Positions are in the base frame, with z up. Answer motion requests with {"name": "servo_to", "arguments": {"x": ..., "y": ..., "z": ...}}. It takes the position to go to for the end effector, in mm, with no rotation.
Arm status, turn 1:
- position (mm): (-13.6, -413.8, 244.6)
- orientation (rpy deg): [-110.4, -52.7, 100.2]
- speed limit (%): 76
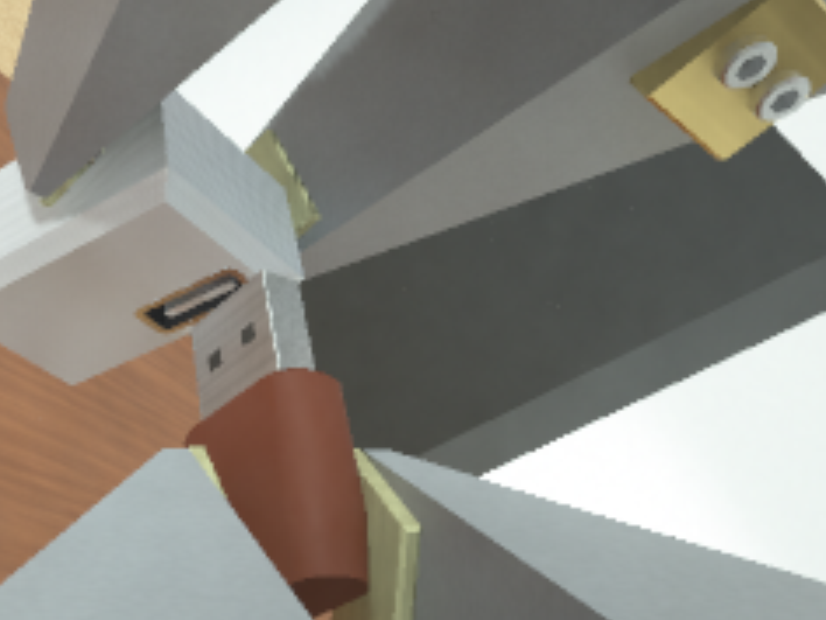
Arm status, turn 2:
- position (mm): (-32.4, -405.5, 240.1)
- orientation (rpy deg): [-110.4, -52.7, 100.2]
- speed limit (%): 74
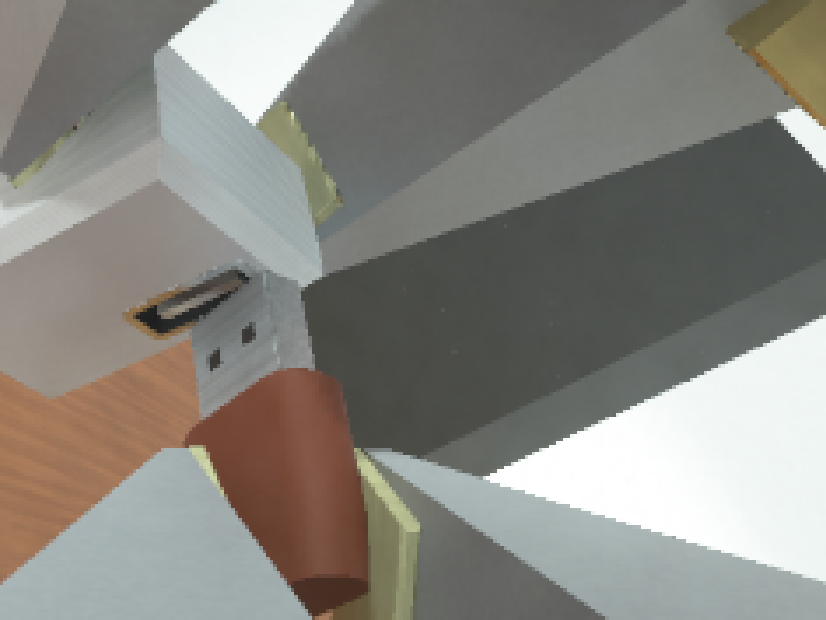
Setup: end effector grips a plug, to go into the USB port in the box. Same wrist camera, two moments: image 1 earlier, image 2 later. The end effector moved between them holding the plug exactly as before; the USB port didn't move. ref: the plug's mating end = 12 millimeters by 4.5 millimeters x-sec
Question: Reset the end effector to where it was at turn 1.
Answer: {"name": "servo_to", "arguments": {"x": -13.6, "y": -413.8, "z": 244.6}}
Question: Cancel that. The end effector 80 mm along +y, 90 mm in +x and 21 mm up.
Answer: {"name": "servo_to", "arguments": {"x": 57.6, "y": -325.5, "z": 261.1}}
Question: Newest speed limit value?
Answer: 74%
